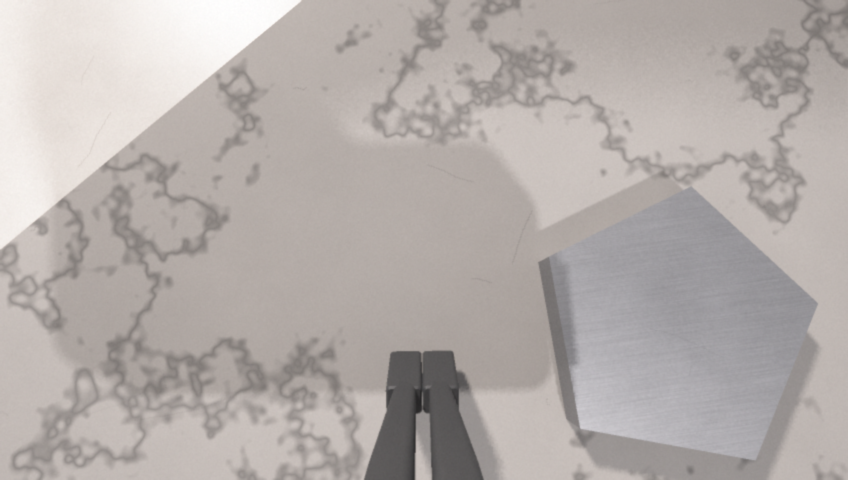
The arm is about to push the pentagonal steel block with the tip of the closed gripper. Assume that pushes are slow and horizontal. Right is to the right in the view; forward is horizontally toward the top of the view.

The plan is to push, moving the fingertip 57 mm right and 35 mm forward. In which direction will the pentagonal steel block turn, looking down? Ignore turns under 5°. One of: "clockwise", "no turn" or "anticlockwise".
clockwise

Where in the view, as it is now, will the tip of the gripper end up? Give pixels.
[618, 238]

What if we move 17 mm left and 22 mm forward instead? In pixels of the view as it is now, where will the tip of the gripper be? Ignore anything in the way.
[361, 282]
